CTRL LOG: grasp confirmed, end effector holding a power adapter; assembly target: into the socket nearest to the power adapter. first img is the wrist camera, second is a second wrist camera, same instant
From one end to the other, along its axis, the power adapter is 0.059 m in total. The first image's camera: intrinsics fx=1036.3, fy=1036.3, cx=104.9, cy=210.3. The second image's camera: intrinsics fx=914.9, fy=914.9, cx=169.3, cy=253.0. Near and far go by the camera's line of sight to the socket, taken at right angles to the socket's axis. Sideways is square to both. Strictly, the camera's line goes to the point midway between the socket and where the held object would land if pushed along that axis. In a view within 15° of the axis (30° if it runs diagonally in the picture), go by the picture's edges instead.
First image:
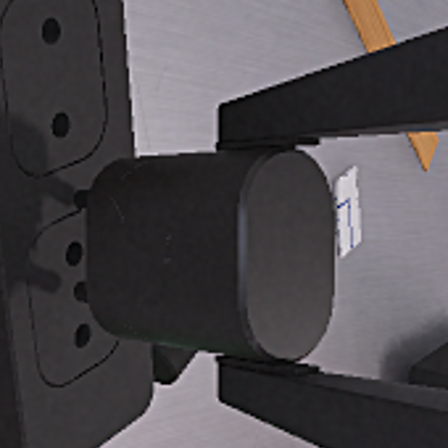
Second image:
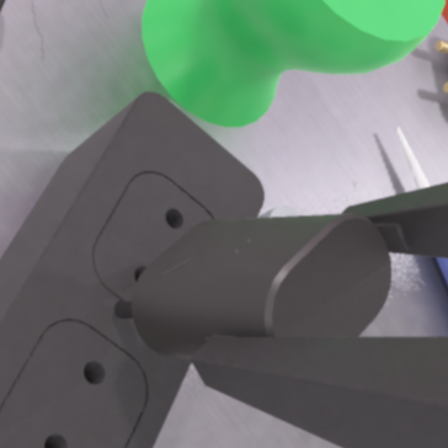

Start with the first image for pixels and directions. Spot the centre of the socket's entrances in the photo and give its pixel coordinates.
(78, 295)
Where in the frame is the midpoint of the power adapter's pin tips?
(80, 245)
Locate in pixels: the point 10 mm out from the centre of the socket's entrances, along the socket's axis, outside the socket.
(115, 304)
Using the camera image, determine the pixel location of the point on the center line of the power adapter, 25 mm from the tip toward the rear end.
(156, 249)
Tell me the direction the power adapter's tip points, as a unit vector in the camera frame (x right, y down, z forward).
[-0.59, 0.00, 0.81]
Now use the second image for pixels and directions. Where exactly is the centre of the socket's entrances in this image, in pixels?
(159, 247)
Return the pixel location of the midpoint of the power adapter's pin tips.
(148, 284)
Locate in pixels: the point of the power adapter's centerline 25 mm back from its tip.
(216, 287)
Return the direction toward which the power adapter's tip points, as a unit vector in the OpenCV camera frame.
[-0.59, 0.00, 0.81]
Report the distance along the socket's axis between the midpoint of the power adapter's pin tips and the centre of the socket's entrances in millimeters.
2.8 mm
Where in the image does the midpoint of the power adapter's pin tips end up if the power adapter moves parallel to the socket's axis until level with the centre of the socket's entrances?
(142, 287)
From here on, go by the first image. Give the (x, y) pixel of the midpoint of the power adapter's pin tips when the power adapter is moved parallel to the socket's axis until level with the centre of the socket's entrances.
(70, 243)
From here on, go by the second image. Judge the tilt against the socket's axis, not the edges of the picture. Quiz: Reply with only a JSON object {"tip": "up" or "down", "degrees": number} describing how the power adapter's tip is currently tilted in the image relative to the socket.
{"tip": "up", "degrees": 16}
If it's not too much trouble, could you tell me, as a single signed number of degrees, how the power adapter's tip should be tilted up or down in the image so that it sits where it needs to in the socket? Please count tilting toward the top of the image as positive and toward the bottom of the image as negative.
-16°
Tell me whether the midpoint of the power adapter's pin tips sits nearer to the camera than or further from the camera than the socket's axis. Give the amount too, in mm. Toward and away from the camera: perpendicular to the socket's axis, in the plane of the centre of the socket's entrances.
10.2 mm nearer
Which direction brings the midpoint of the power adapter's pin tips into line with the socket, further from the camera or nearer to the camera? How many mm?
10.2 mm further
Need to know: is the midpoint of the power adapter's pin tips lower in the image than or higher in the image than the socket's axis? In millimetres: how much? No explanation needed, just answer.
6.7 mm lower
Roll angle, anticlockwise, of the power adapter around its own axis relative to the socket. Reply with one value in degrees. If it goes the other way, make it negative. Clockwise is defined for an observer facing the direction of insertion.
-17
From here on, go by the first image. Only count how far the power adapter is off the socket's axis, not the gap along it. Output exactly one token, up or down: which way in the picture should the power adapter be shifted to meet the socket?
down
